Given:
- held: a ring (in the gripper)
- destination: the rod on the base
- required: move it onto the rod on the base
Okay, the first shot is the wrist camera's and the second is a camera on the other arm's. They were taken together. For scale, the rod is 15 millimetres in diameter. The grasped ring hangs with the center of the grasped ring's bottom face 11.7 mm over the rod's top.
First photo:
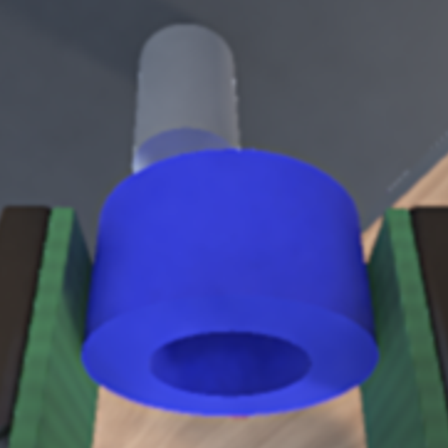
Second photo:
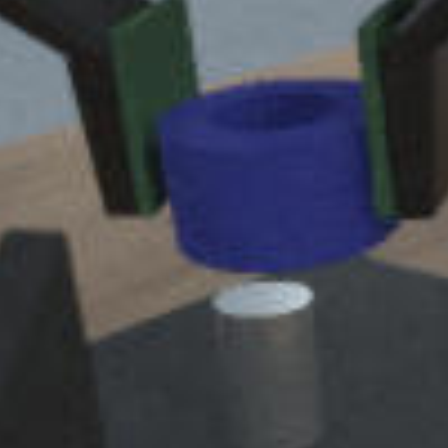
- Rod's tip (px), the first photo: [187, 169]
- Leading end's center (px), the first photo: [229, 236]
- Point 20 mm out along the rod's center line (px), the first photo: [187, 287]
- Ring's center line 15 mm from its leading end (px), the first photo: [229, 340]
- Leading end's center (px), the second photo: [289, 229]
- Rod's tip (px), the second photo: [263, 298]
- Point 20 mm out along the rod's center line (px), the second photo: [252, 172]
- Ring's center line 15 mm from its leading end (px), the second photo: [276, 133]
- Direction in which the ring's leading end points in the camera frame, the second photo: [0.07, 0.91, 0.42]
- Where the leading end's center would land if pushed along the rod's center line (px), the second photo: [295, 302]
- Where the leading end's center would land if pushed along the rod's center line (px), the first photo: [225, 172]
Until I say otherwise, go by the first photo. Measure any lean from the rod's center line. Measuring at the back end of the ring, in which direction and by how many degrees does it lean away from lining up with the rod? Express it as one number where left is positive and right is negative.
+2°
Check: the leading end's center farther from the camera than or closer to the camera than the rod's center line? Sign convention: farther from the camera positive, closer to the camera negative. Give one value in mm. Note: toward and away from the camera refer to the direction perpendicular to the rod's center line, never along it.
0.8
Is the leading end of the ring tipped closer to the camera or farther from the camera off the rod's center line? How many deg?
Closer, 4°
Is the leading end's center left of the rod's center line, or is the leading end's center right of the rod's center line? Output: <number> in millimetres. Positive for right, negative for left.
5.4
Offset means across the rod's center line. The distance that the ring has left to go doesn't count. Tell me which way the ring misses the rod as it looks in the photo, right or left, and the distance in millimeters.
Right, 5.4 millimeters
